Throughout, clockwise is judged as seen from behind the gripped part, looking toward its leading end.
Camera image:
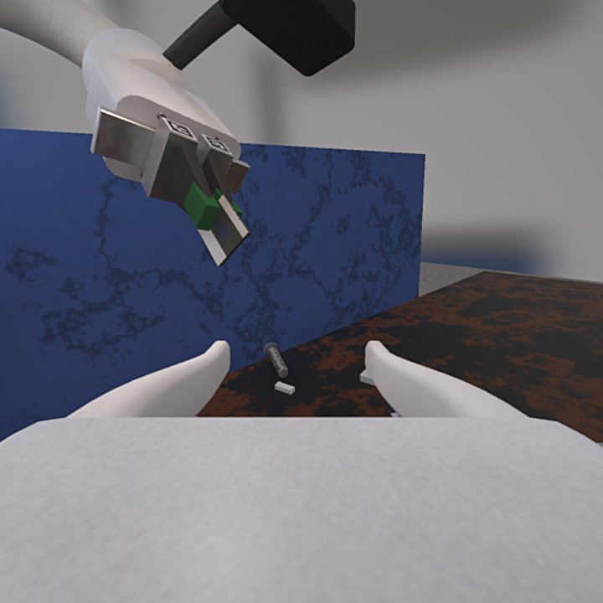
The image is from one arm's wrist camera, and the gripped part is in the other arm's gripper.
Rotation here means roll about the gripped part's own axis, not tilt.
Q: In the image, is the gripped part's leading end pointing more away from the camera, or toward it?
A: toward

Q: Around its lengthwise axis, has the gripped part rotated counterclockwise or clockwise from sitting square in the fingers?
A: counterclockwise
